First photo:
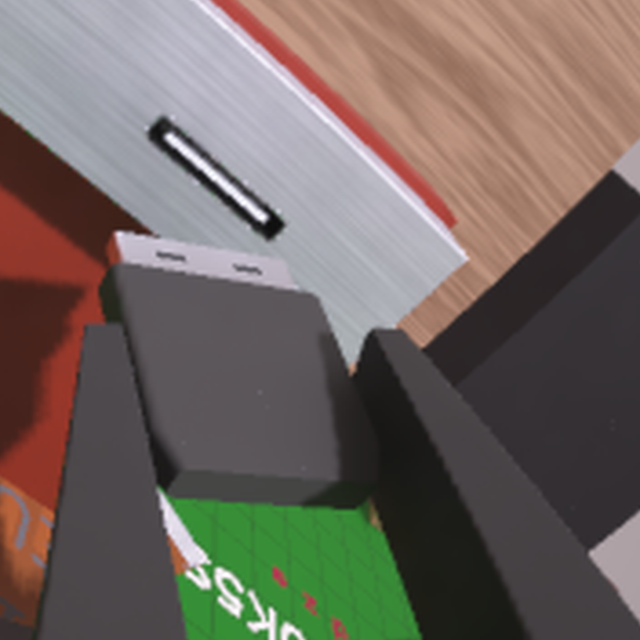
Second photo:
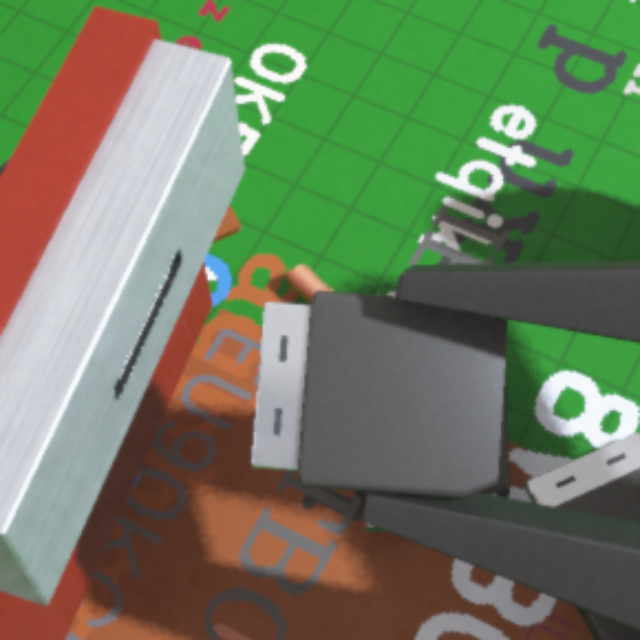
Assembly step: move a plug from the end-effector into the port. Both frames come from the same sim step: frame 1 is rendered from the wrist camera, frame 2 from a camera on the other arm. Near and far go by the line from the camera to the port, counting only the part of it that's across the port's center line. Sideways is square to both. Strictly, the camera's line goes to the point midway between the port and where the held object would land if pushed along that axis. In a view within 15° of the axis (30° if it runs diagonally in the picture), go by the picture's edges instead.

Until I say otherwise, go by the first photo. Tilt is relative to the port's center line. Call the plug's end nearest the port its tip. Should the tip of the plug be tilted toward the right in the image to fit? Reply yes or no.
yes
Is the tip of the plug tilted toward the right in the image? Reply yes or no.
no
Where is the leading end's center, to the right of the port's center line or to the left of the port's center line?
left
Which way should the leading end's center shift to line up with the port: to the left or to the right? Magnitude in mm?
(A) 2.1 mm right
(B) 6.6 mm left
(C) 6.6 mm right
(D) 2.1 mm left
C
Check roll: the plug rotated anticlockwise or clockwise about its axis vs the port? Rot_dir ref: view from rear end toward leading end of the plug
anticlockwise
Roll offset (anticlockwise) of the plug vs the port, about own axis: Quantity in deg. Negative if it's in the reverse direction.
23
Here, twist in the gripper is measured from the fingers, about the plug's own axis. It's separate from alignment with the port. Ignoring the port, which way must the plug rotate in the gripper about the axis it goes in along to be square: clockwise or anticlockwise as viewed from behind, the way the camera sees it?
anticlockwise
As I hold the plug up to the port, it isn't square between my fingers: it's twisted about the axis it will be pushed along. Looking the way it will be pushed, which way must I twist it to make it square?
Counterclockwise
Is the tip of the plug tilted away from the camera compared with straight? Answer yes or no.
no
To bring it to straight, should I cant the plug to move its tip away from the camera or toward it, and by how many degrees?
Tip away from the camera, 16°
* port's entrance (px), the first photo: (218, 180)
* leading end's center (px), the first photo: (198, 255)
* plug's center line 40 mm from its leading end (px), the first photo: (267, 460)
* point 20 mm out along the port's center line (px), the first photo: (235, 232)
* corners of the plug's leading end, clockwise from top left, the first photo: (114, 229), (286, 259), (274, 278), (104, 249)
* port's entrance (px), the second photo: (148, 323)
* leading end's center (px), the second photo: (258, 384)
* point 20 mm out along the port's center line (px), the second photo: (250, 353)
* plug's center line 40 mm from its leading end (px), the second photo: (473, 400)
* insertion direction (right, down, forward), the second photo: [-0.95, -0.27, 0.18]
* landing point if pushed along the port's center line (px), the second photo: (147, 350)
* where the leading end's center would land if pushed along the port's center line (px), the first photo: (183, 195)
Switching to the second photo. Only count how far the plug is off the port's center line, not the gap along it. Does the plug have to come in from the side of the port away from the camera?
Yes
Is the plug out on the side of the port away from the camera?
Yes
